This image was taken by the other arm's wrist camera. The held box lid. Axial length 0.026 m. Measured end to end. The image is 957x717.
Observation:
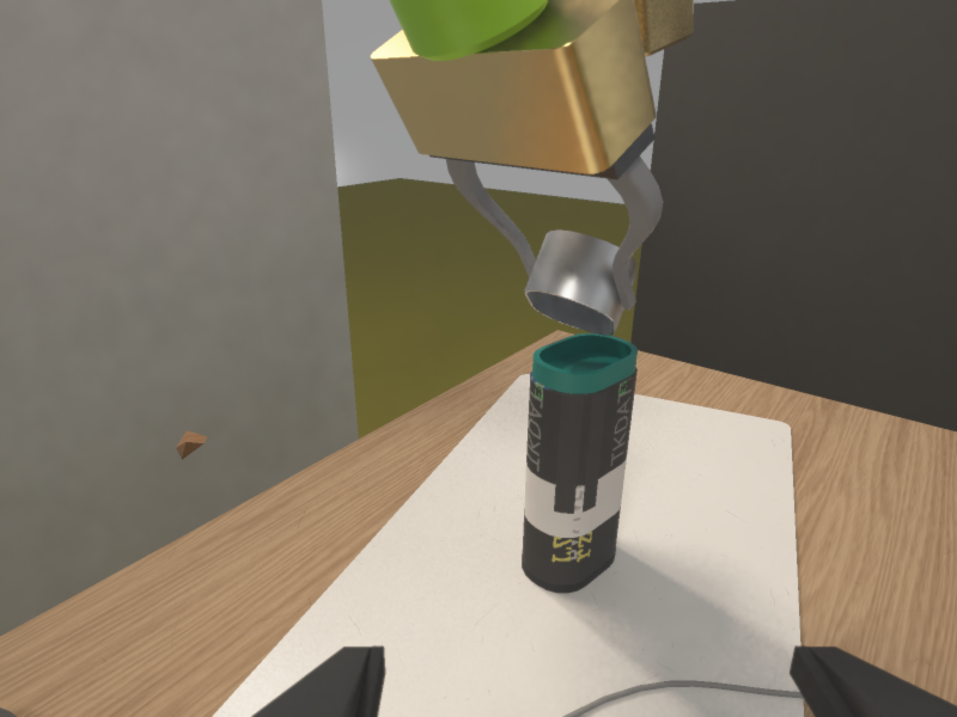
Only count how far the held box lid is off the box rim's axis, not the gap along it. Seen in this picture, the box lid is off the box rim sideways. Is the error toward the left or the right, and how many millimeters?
Toward the left, 8 mm
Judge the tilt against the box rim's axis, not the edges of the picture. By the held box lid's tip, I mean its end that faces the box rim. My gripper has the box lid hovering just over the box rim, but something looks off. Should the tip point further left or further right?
Further right.
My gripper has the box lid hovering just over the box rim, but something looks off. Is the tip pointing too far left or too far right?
Too far left.
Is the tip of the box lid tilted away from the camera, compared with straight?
No
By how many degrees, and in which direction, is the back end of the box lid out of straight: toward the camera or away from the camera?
31°, away from the camera
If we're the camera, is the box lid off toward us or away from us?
toward us
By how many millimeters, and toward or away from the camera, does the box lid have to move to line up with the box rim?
6 mm away from the camera.
